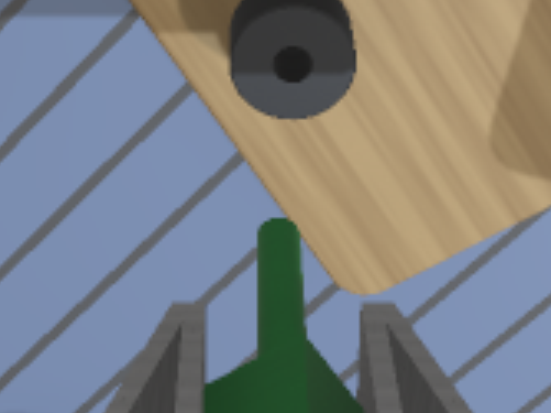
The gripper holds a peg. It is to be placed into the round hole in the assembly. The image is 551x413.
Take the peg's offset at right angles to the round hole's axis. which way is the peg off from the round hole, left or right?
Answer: left
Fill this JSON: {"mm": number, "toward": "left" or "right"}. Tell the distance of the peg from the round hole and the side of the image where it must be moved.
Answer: {"mm": 2.8, "toward": "right"}
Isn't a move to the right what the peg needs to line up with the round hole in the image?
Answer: Yes
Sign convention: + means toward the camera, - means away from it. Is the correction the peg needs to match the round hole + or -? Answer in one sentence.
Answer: The correction is +.
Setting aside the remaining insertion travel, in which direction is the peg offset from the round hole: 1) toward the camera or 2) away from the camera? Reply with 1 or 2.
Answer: 2
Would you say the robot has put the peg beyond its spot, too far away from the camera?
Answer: Yes
